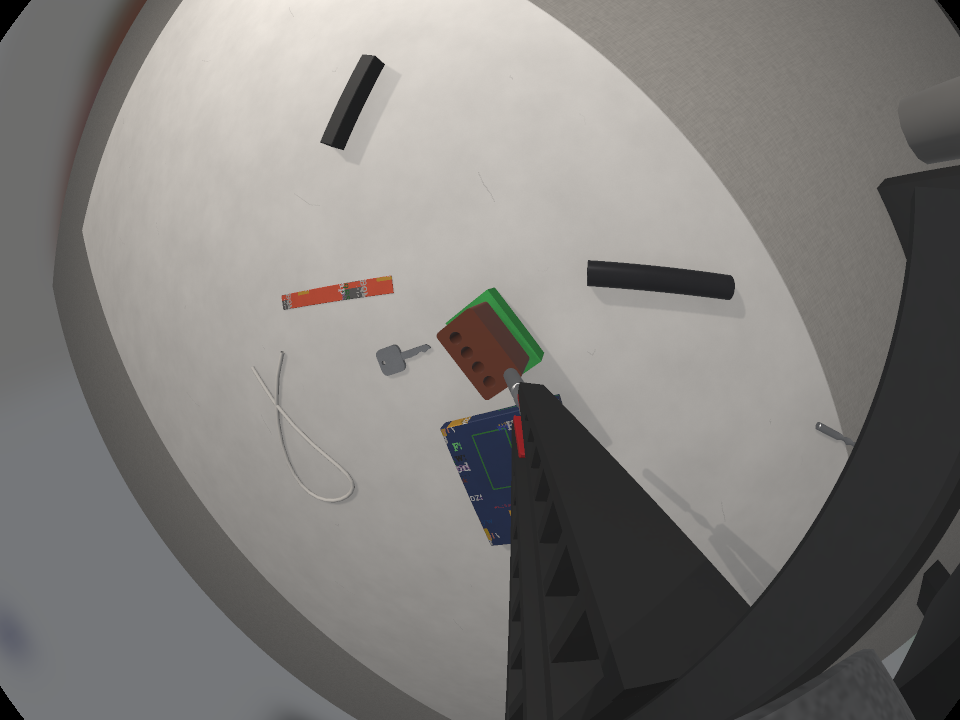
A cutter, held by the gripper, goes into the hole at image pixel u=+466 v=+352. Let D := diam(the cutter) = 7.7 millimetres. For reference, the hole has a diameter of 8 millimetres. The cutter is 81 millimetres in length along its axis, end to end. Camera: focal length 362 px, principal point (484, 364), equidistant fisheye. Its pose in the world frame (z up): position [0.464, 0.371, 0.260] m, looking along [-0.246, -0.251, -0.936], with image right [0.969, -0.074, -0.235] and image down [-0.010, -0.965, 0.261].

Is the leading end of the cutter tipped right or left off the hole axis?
Left

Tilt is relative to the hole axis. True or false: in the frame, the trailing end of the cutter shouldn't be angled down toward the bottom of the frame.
False

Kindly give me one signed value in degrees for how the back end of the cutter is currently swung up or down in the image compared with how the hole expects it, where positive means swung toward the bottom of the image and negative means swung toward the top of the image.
-6°

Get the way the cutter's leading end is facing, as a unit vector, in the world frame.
[-0.27, -0.08, -0.96]

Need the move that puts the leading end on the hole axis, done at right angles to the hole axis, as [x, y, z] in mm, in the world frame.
[-32.6, 5.0, 0.0]

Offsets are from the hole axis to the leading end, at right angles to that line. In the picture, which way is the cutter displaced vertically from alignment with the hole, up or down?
Down

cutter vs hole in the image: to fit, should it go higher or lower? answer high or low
high

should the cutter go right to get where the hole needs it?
no

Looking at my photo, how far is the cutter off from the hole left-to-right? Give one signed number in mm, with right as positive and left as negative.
+32.9 mm
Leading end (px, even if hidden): (510, 375)
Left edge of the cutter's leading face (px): (504, 374)
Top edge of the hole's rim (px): (466, 346)
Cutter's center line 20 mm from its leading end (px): (515, 383)
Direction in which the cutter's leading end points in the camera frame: [-0.04, -0.17, 0.99]
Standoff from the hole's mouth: 31.5 mm
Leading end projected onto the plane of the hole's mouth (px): (519, 359)
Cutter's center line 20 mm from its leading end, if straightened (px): (503, 387)
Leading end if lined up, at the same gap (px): (450, 366)
